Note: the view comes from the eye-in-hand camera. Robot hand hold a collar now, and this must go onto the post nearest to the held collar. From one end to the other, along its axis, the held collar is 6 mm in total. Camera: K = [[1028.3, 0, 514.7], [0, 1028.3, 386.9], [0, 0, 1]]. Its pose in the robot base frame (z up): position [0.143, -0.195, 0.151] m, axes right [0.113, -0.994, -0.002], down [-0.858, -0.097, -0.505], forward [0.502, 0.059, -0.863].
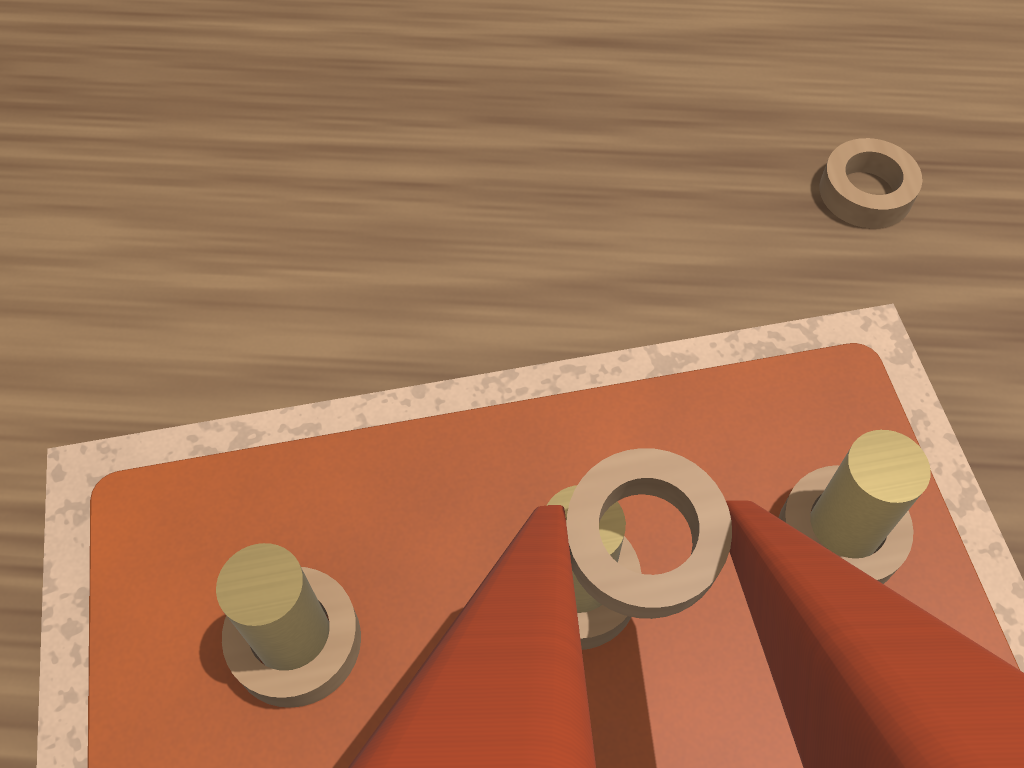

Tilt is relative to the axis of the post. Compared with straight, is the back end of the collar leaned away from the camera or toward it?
Toward the camera
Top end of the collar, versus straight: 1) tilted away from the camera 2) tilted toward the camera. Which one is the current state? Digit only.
2
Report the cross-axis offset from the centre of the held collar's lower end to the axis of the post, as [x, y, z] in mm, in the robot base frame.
[5.2, 7.6, 0.0]
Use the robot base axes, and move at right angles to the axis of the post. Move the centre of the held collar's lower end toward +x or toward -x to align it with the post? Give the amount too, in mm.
5.2 mm +x
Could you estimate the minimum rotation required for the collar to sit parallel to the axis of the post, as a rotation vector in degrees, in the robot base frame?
[0, 6, 0]
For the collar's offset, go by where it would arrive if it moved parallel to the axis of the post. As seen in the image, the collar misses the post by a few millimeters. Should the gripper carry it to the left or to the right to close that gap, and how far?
To the left, 8.2 mm
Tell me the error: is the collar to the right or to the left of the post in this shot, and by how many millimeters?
To the right, 8.2 millimeters
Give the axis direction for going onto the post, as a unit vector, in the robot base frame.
[0.00, 0.00, -1.00]
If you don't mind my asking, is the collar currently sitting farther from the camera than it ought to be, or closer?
closer
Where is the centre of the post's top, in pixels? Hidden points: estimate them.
(584, 522)
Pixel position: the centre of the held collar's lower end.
(644, 540)
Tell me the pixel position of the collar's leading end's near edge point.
(629, 616)
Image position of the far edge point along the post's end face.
(592, 485)
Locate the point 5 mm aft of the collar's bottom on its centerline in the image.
(647, 528)
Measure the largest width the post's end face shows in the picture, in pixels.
84
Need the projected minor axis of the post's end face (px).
77
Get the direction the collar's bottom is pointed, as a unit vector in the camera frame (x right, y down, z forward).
[0.02, 0.42, 0.91]
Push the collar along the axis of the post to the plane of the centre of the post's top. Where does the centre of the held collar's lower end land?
(637, 564)
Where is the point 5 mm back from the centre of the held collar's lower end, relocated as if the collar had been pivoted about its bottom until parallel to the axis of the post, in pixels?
(648, 524)
